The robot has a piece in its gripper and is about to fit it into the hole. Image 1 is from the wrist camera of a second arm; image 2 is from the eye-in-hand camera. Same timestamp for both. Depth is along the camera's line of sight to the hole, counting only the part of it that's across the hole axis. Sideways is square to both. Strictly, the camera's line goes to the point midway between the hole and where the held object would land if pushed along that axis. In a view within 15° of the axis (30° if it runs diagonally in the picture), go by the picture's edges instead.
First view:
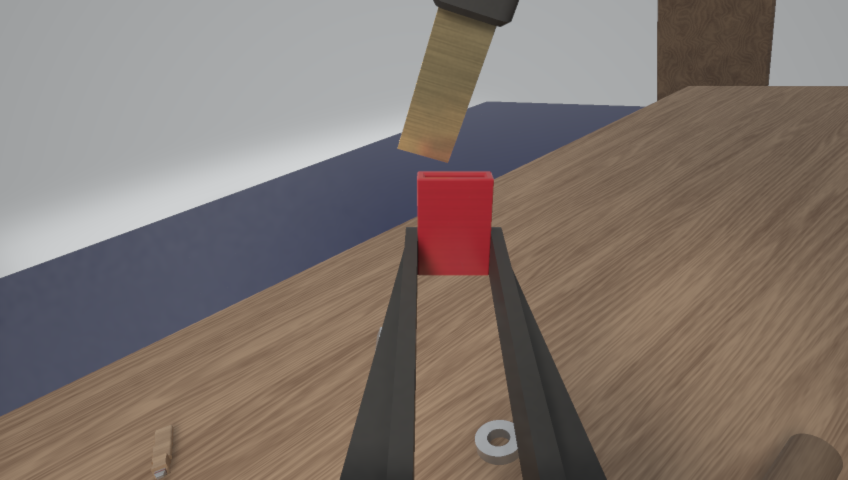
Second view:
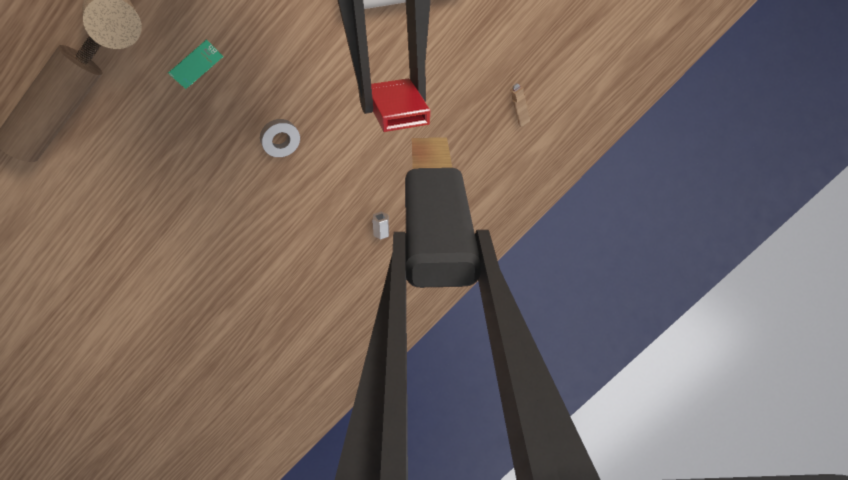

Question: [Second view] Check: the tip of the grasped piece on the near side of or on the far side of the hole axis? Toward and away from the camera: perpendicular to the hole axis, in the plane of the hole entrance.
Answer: Far side
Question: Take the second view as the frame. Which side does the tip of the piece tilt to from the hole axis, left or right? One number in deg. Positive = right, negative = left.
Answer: 10
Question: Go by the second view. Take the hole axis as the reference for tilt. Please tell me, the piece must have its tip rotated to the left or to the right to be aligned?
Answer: To the left.
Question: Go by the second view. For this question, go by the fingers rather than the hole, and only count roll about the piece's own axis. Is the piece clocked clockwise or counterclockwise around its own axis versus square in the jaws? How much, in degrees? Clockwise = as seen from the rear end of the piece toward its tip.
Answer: 0 degrees
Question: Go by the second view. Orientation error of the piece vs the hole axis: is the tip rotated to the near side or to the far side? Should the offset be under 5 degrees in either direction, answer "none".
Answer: Far side
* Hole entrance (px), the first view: (455, 174)
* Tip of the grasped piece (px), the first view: (422, 155)
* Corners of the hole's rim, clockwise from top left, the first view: (425, 173), (484, 173), (485, 176), (425, 176)
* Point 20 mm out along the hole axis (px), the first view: (456, 106)
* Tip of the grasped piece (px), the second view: (429, 138)
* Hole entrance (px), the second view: (406, 121)
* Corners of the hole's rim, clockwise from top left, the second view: (387, 121), (425, 114), (425, 121), (388, 127)
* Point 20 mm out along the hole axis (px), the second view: (420, 144)
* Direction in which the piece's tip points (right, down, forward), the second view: [-0.03, -0.54, 0.84]
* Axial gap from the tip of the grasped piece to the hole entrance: 3.6 mm
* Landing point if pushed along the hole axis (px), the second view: (426, 134)
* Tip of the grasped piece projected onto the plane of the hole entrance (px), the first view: (422, 166)
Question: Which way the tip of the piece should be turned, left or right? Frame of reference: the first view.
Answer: It should be turned to the right.
